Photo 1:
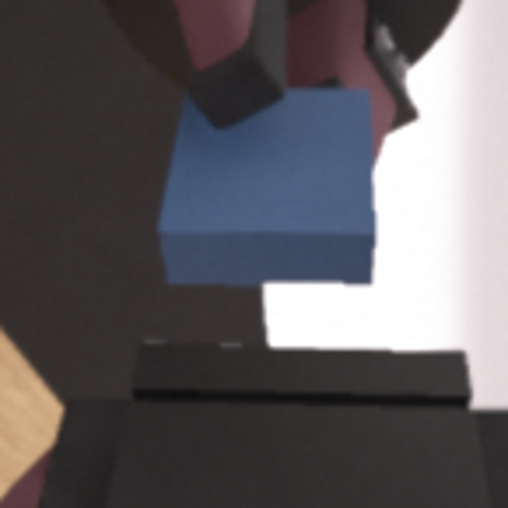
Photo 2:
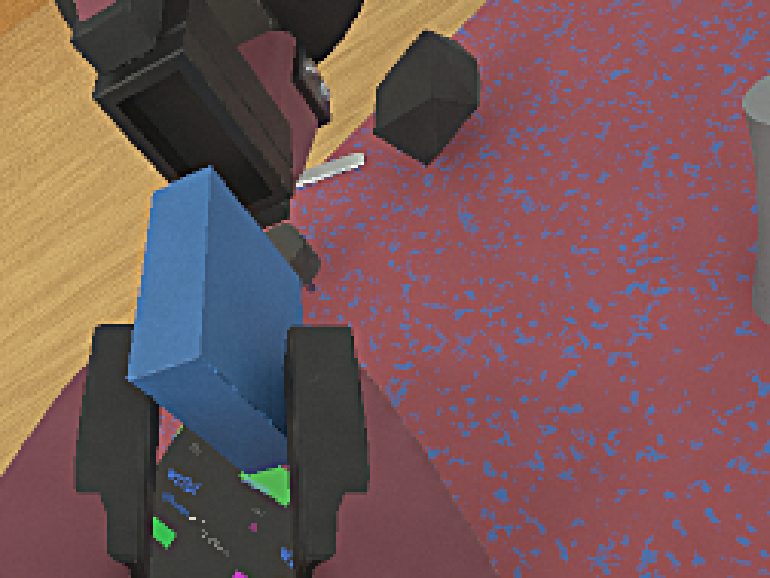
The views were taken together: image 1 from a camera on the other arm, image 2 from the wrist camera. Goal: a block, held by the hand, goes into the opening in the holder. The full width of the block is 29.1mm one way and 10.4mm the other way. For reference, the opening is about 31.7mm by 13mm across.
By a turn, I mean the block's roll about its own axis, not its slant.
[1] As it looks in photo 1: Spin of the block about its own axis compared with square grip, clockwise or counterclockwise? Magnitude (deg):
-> clockwise, 31°
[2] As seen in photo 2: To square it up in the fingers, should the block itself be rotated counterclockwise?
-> no
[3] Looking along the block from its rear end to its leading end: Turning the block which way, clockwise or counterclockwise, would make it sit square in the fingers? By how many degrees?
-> clockwise, 31°
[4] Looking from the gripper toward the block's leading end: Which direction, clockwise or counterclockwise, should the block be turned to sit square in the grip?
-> clockwise
